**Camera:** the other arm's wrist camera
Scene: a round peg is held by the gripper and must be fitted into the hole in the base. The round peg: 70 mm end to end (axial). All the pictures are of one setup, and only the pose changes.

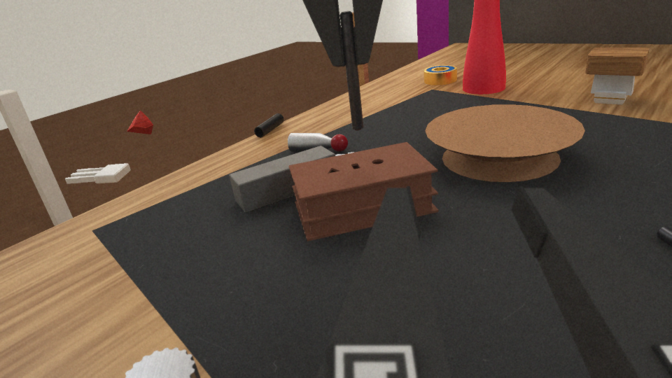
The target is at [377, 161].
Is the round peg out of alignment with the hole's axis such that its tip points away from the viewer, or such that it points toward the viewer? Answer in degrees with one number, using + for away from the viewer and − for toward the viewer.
-0.1
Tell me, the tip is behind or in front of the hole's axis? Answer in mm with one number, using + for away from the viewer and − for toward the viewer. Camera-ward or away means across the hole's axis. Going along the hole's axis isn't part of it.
0.0

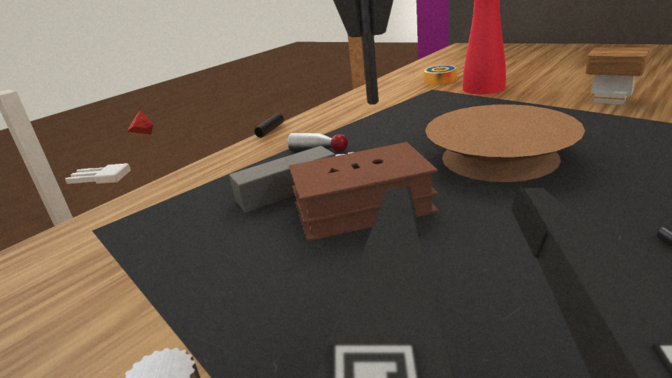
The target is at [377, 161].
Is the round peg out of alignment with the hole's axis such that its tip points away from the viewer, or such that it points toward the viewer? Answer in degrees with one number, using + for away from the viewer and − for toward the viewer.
0.0
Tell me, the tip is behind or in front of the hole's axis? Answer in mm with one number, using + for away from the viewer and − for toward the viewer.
0.0
